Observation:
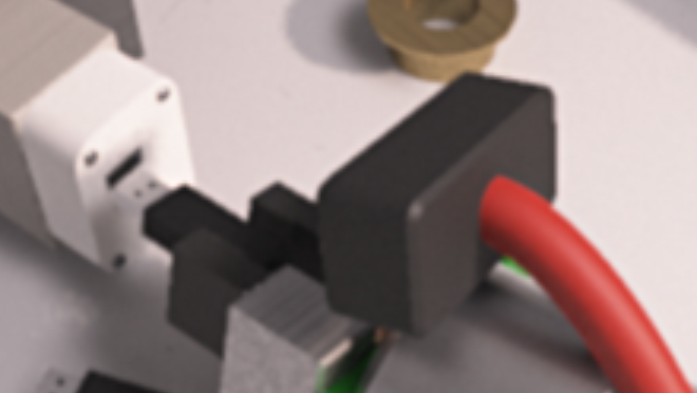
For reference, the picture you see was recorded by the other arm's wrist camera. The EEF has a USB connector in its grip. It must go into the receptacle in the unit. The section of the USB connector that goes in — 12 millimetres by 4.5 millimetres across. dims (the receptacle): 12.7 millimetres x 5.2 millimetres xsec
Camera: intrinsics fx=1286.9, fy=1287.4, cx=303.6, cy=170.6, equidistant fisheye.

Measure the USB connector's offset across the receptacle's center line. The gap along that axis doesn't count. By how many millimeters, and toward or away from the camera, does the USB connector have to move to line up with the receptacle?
7.7 mm away from the camera.

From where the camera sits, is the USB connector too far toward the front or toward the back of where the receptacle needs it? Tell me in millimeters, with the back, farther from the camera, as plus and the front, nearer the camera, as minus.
-7.7 mm

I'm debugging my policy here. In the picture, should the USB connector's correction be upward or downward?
Upward

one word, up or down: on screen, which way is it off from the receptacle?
down
